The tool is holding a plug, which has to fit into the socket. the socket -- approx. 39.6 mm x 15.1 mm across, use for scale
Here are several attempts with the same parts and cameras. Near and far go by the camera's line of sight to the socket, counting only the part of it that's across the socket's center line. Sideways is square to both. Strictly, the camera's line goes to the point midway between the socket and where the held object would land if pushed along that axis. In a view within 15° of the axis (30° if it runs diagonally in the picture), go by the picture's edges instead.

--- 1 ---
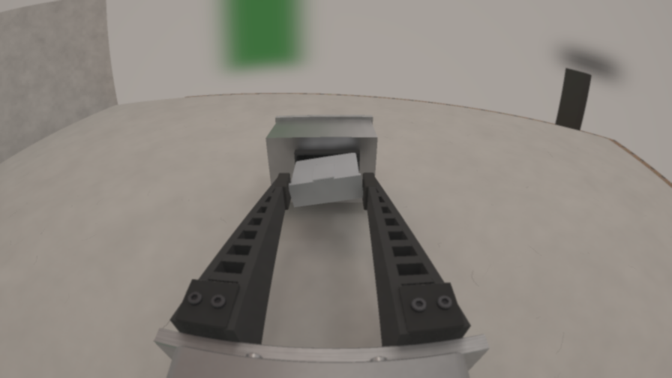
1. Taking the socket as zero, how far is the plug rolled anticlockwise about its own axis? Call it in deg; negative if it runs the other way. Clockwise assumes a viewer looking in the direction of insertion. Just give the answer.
9

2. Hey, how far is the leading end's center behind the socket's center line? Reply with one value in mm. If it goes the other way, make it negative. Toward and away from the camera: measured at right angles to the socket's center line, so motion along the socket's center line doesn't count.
-0.2

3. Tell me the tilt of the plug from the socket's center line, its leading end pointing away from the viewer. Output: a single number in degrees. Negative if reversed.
-3

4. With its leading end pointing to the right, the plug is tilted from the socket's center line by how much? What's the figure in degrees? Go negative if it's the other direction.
-1
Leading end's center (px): [327, 166]
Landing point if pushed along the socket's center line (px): [327, 165]
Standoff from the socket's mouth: 2.4 mm

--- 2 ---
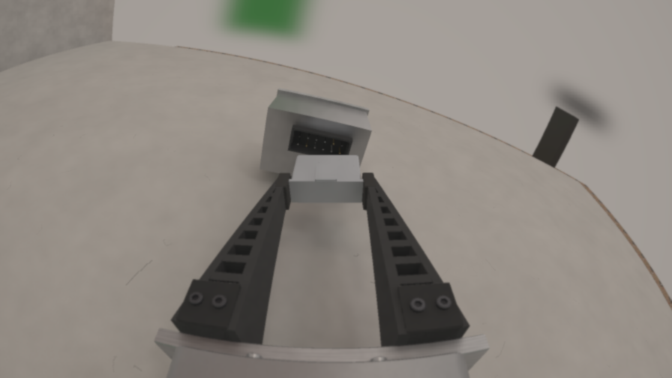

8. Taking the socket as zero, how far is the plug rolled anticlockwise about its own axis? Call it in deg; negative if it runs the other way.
14

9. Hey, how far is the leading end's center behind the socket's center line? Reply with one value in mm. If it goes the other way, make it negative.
4.7

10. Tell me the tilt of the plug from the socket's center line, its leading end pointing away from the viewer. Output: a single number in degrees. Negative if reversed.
-3
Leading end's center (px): [327, 164]
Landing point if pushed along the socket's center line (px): [328, 152]
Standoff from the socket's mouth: 17.6 mm

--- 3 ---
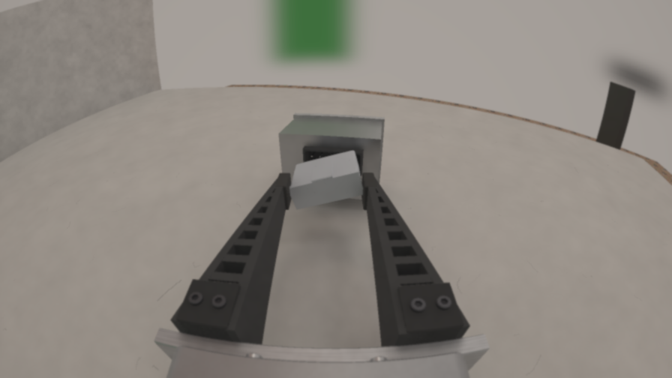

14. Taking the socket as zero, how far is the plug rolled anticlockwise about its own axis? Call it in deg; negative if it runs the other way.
15

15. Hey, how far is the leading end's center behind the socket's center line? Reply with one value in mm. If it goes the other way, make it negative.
-4.0

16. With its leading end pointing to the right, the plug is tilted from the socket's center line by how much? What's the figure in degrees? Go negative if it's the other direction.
-9
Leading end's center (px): [327, 166]
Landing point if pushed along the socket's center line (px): [331, 156]
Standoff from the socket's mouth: 16.2 mm

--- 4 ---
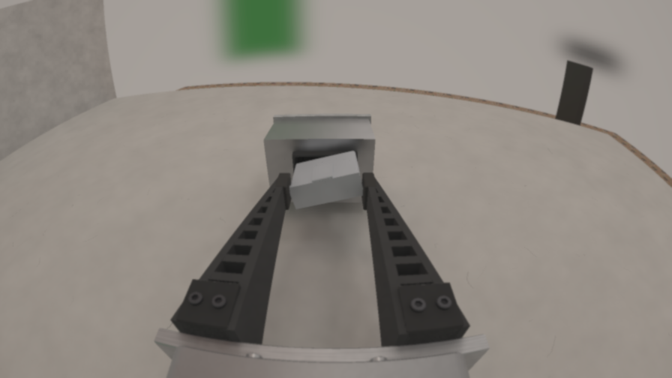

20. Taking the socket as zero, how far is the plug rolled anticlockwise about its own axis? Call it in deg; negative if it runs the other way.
14

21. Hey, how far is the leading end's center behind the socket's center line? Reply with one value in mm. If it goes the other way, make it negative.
-1.6

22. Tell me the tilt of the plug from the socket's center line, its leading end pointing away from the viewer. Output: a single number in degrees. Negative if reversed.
0

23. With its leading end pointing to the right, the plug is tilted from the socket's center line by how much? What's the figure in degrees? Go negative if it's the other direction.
0
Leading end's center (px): [327, 166]
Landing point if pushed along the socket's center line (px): [327, 165]
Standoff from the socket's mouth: 2.6 mm

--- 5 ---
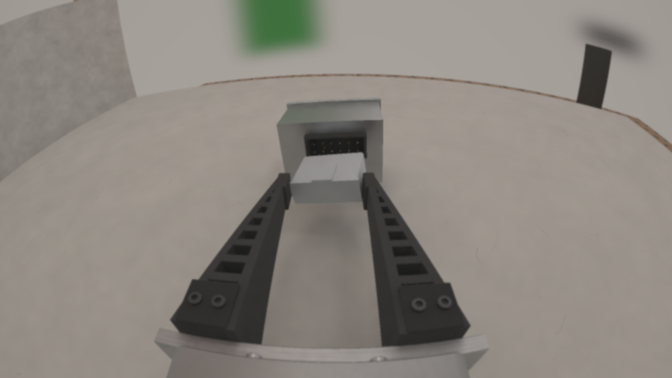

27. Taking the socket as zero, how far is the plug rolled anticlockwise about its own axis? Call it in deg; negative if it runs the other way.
7

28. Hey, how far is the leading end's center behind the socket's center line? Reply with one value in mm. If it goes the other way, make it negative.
3.3

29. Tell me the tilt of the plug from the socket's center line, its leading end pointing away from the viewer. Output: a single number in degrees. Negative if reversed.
-5

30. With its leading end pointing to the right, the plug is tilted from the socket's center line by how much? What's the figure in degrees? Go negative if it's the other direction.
7
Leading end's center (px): [334, 164]
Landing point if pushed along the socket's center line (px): [336, 152]
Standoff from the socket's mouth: 16.4 mm

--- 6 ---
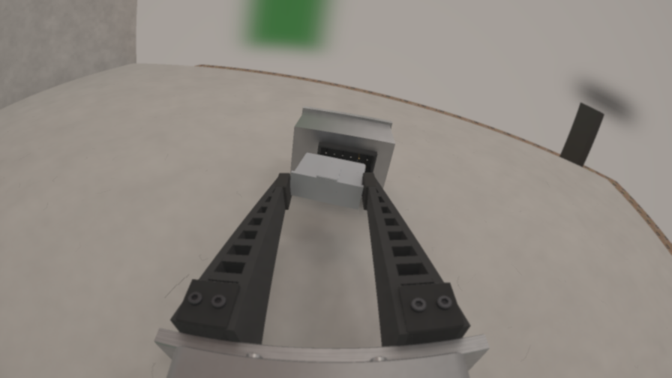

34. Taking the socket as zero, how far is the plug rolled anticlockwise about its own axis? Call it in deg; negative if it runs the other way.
0

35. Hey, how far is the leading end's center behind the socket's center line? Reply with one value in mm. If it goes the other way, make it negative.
-3.9

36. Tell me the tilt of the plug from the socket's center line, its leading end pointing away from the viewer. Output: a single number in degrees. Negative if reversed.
0

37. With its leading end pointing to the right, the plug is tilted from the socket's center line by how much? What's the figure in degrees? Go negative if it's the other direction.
5
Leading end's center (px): [334, 168]
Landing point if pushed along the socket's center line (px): [336, 154]
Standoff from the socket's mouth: 21.0 mm

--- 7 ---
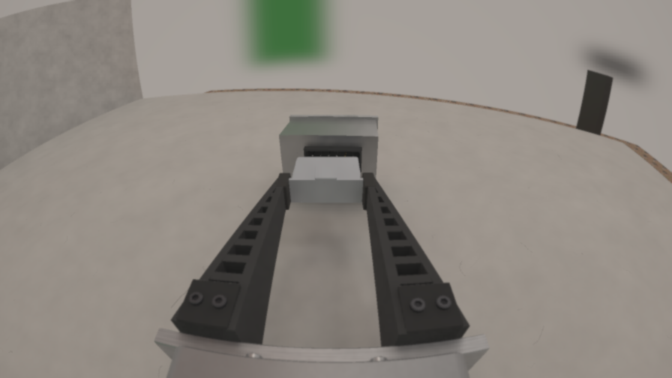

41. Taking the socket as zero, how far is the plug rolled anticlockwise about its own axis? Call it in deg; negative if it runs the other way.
-1

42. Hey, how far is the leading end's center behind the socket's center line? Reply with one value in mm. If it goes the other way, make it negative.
-6.3

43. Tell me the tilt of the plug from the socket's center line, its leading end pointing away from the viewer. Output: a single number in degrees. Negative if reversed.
0

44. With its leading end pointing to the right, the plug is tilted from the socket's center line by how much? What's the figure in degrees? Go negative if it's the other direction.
-5
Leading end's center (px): [327, 166]
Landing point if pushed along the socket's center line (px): [331, 152]
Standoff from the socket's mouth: 24.1 mm
